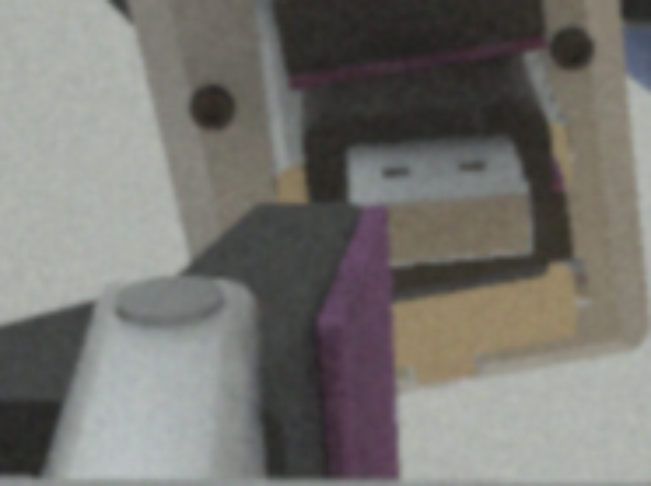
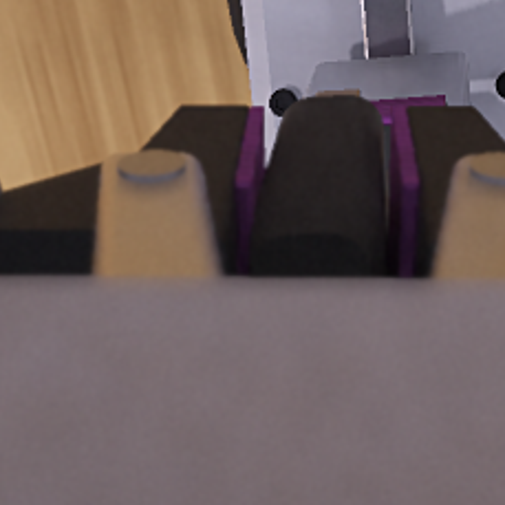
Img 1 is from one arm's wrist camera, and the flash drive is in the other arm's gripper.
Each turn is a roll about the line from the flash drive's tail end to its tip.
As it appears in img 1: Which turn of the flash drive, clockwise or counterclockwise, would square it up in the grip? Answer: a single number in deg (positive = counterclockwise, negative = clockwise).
5
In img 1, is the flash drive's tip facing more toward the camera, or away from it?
toward
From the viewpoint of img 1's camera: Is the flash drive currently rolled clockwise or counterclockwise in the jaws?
clockwise
